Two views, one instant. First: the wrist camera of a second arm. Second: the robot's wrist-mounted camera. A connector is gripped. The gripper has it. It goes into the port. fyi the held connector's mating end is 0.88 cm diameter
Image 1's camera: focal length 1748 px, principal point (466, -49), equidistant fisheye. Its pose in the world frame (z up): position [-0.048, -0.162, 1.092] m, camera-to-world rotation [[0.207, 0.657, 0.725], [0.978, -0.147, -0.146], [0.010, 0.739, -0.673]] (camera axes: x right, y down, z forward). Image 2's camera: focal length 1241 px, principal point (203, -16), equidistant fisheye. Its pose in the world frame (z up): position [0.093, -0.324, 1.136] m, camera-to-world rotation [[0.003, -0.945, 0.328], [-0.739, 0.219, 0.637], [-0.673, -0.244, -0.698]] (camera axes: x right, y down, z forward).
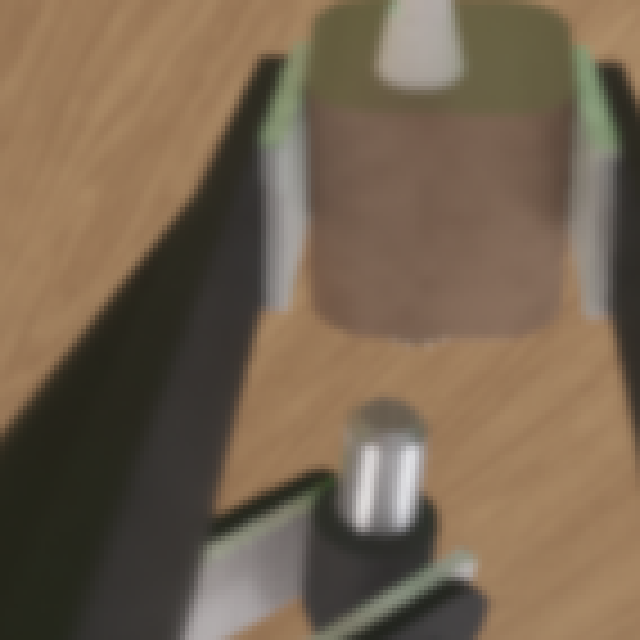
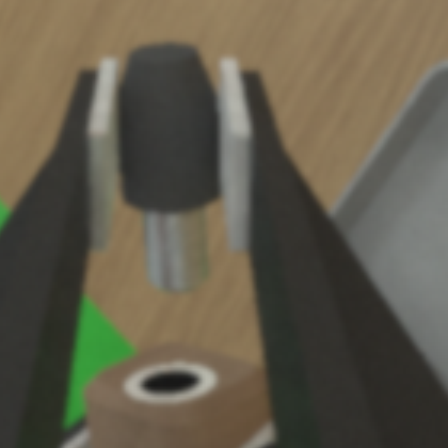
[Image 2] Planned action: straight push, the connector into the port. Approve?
No. Tilt the connector's back end 7° away from the viewer, pivoting on its tip. Move the connector 2.7 mm to the left and 1.2 mm away from the viewer. Then guide it straight in.
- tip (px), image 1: (388, 415)
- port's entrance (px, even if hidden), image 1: (416, 302)
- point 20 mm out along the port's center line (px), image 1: (415, 452)
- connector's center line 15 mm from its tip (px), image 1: (374, 522)
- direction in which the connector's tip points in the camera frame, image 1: [0.13, -0.92, -0.37]
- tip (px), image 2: (178, 283)
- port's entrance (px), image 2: (170, 382)
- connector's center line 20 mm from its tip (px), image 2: (169, 151)
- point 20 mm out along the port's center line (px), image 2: (156, 254)
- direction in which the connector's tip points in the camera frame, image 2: [0.06, 0.97, 0.22]
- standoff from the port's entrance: 15.8 mm
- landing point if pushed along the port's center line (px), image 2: (189, 384)
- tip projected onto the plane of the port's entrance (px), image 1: (388, 294)
